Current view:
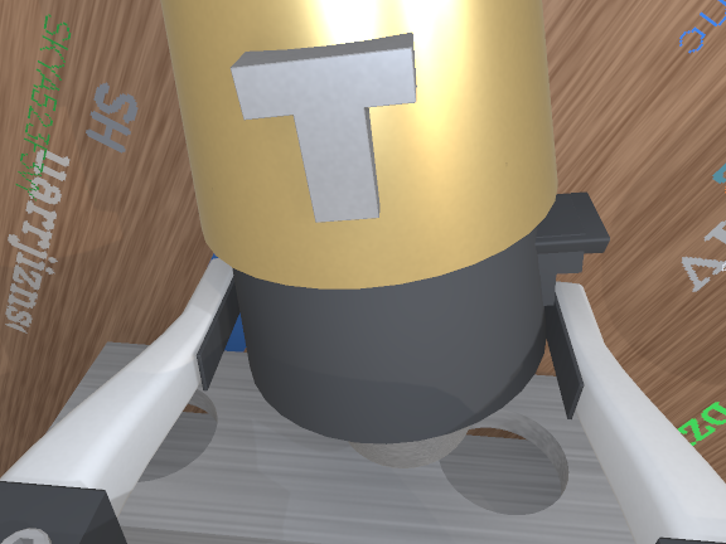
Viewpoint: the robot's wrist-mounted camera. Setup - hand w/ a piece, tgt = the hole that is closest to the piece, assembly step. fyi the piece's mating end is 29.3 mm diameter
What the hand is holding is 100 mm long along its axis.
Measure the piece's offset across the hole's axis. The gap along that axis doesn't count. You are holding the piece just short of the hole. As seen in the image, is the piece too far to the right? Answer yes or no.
No
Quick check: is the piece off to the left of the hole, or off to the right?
It's off to the left.
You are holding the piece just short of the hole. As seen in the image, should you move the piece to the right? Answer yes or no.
Yes
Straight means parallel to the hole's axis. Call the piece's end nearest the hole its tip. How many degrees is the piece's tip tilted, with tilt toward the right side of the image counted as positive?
9.0°
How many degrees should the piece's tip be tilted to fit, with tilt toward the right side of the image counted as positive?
-9.0°
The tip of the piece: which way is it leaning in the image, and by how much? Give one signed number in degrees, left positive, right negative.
-9.0°
